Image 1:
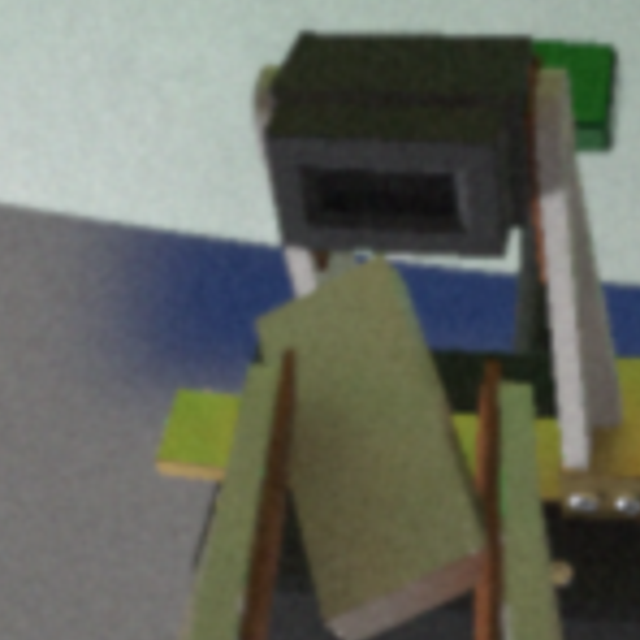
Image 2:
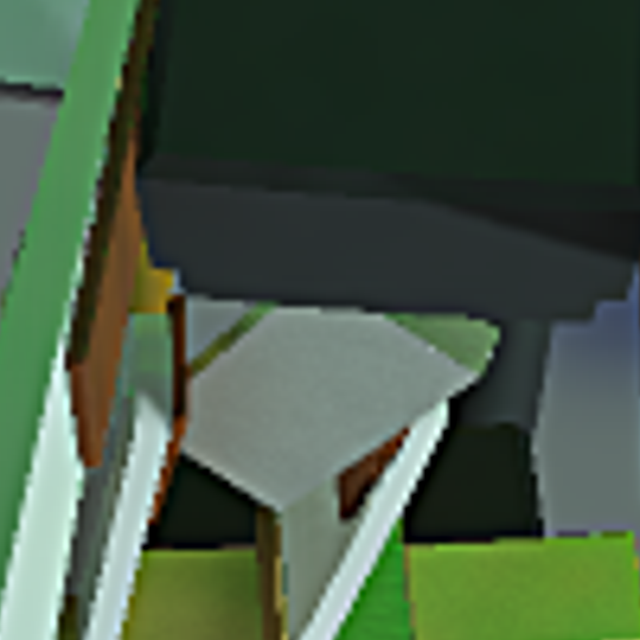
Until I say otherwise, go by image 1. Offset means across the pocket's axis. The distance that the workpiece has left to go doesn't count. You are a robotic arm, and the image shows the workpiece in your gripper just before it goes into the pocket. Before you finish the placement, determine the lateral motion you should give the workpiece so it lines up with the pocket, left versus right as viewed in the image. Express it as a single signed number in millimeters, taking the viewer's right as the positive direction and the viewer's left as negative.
+1.7 mm

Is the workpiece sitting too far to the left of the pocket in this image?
Yes

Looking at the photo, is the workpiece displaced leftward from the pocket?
Yes

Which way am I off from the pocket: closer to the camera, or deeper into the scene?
Deeper into the scene.

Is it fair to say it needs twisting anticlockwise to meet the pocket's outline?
No

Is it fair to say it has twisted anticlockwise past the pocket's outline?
Yes

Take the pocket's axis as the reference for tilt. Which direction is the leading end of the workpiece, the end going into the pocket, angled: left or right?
left

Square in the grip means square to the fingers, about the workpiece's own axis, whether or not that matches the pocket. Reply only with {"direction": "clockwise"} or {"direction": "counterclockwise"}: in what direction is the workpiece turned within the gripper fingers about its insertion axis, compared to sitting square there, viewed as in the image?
{"direction": "counterclockwise"}
